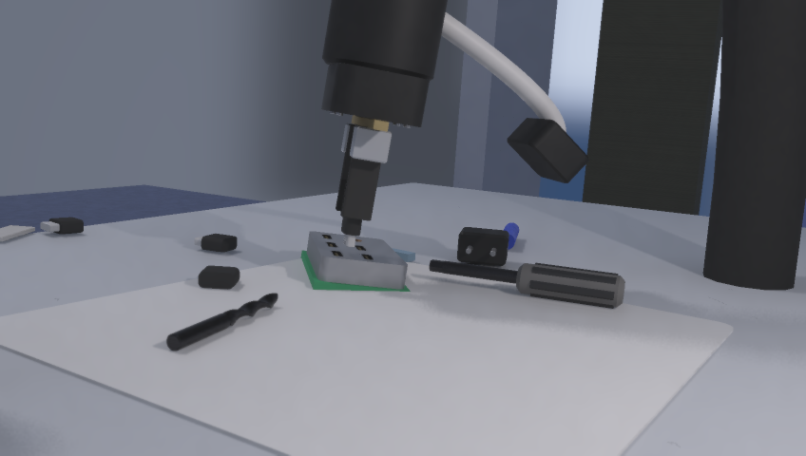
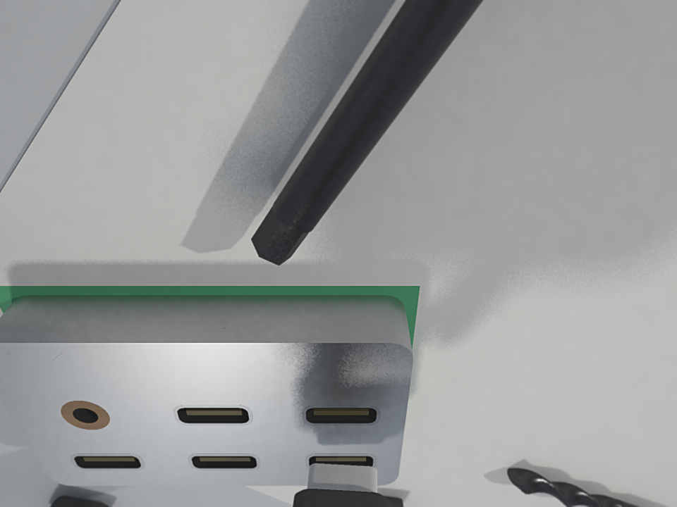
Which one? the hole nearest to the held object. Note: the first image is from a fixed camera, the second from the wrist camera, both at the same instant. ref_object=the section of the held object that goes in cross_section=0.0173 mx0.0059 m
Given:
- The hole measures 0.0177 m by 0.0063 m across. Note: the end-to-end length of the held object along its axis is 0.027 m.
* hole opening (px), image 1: [337, 253]
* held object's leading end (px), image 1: [348, 245]
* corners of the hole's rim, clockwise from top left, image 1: [331, 250], [340, 251], [343, 256], [334, 255]
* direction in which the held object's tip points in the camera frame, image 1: [-0.14, 0.99, 0.08]
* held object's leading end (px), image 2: [343, 470]
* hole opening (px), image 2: [341, 462]
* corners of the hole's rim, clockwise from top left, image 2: [308, 455], [373, 455], [372, 468], [309, 468]
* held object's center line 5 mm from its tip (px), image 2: [342, 489]
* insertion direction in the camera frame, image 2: [0.00, -0.58, 0.81]
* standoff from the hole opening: 6.6 mm
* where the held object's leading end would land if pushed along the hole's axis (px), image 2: [343, 447]
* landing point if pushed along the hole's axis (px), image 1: [347, 254]

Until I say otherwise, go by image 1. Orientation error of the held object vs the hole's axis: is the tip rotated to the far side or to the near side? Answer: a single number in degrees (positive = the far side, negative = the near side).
-3

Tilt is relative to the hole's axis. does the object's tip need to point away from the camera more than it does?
yes

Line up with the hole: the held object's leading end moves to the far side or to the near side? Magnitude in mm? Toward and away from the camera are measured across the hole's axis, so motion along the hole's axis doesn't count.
near side, 0.5 mm

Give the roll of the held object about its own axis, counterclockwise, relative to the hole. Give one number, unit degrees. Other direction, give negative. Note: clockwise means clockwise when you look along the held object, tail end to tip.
0
